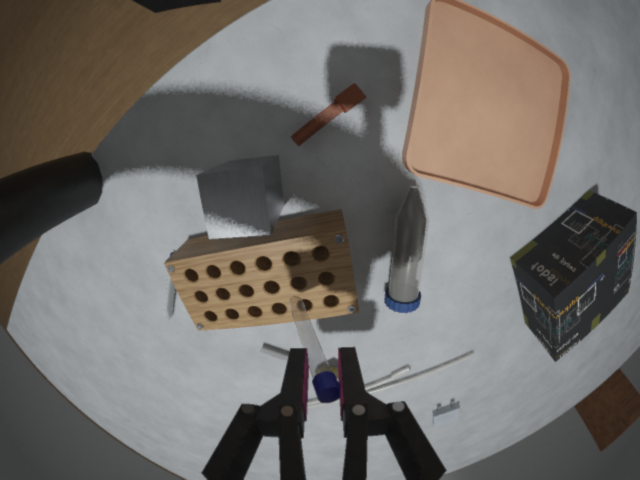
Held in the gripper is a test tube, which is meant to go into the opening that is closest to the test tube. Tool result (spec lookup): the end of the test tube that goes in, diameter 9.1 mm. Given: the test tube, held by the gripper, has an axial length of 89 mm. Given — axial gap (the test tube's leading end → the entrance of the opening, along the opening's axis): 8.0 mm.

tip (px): (293, 296)
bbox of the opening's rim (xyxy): [290, 277, 306, 290]
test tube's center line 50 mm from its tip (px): (309, 341)
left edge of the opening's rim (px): (290, 282)
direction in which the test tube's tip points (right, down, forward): [-0.26, -0.29, 0.92]
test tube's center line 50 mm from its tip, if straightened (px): (286, 350)
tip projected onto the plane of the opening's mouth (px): (294, 290)

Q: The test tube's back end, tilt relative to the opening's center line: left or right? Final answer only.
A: right

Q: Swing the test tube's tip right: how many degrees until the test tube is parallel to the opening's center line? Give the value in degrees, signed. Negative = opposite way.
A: 14

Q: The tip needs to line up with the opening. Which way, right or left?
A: right

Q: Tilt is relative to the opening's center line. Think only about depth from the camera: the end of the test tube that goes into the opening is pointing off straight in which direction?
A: Away from the camera

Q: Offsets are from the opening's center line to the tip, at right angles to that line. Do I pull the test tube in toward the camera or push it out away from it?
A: Pull it in toward the camera, 5.6 mm.

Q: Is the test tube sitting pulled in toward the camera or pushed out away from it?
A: Pushed out away from the camera, 5.6 mm.
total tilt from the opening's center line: 16°
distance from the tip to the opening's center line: 6.0 mm
